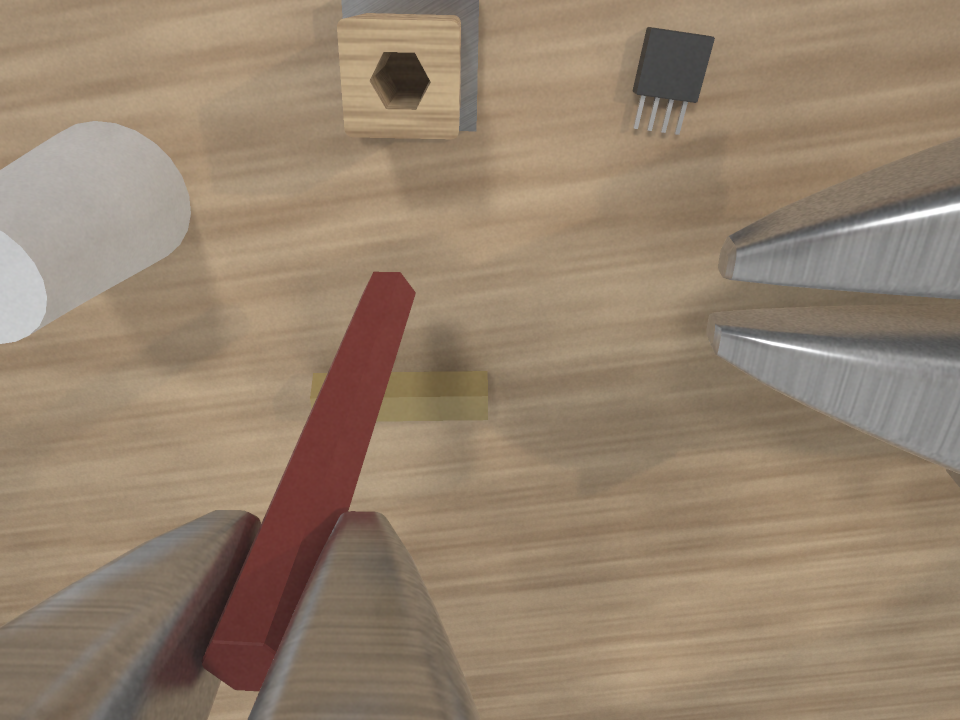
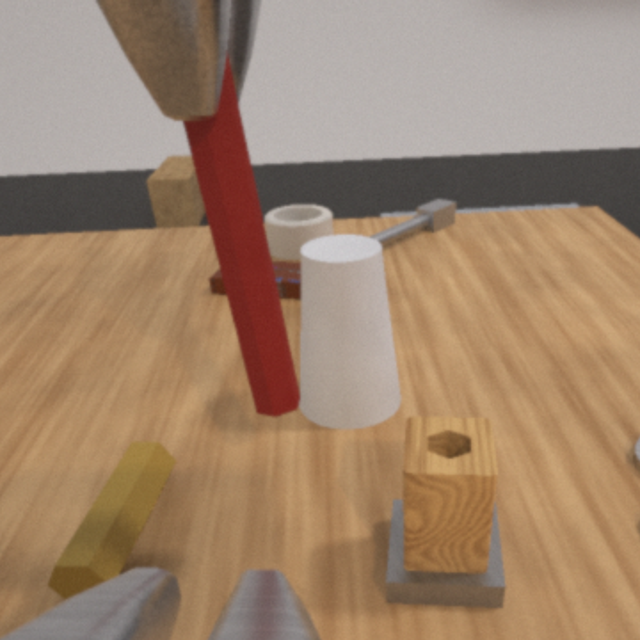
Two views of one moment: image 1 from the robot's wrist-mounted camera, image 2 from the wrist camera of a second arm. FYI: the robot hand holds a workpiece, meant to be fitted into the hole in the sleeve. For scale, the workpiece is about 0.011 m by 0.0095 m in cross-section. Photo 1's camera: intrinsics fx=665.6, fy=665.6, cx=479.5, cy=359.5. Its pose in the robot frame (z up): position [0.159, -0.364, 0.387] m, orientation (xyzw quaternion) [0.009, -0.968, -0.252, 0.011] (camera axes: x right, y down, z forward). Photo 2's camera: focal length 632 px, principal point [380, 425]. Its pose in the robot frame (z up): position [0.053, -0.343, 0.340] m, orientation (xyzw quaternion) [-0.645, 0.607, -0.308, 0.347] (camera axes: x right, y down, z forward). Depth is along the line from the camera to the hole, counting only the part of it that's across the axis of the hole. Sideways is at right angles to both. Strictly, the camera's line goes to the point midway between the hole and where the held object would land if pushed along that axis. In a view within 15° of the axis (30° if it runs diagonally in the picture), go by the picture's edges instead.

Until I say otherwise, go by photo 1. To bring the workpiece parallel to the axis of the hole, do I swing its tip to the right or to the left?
Left
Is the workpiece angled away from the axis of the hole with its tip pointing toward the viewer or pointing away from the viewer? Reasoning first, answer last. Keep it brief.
Tip at [389, 291]
50 mm back along its center line: [325, 462]
If it were straight, that would be at [353, 433]
The difference has a component of 38.4 px away from the viewer
At about 5.65 px/mm, that's 38.4 / 5.65 = 6.8 mm
Its tail end leans asin(6.8 / 50) = 8° that way, so its tip points toward the viewer
=> Toward
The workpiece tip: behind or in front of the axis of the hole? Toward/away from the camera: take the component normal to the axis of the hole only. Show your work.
Photo 1: tip at [389, 291], hole at [400, 81]
Photo 2: tip at [279, 406], hole at [449, 443]
Let g be the gap along the axis, d the offset away from photo 1's camera, and s the offset to the right in photo 1
s ≈ 11.6 mm
In photo 1 it looks 33.4 mm out along the axis: 0.15 g + 0.95 d - 0.29 s = 33.4
In photo 2 it looks 6.7 mm out along the axis: 0.81 g + 0.19 d - 0.56 s = 6.7
Solving: g = 7.5 mm, d = 37.5 mm
=> Behind
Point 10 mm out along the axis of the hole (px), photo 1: [395, 88]
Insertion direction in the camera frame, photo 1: [-0.02, -0.49, 0.87]
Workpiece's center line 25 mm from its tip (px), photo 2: [255, 302]
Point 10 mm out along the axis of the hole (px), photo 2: [451, 407]
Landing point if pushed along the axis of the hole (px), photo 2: [282, 432]
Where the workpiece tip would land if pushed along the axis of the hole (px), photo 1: [393, 278]
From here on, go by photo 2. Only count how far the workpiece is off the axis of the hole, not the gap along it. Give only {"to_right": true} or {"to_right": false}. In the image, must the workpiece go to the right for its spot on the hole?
{"to_right": true}
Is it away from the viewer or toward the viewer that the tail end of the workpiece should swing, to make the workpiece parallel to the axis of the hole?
Toward
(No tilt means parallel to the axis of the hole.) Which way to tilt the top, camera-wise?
Toward the camera.
